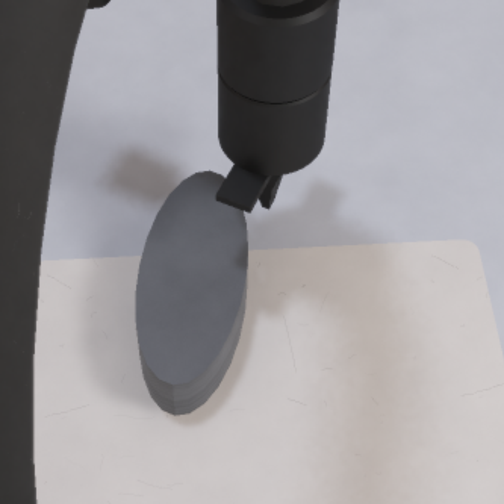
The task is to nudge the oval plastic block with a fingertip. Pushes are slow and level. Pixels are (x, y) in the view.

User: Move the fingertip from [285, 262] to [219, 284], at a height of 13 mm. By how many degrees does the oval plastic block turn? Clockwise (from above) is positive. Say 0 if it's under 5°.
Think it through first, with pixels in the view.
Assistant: In the view, it goes mostly left.
The center of mass is at [193, 288]. Projected to the push's height, it's at [193, 293].
The push's line passes through the center of mass.
Pushing left, through the center of mass, slides it with almost no turn.
Answer: 0
